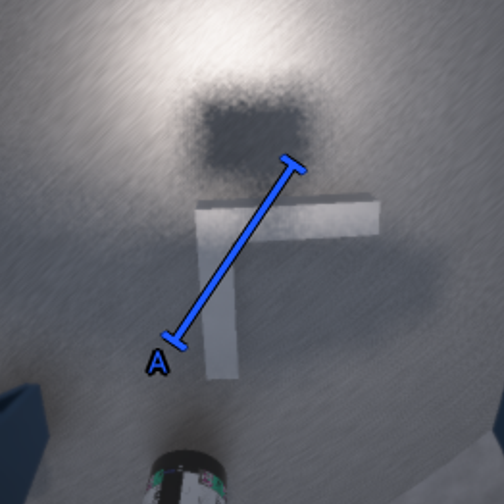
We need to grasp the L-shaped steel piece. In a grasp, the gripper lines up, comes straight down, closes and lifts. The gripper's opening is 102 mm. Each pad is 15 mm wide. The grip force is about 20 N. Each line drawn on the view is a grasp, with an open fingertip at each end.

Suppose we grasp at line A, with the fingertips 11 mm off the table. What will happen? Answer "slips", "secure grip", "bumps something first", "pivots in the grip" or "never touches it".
slips
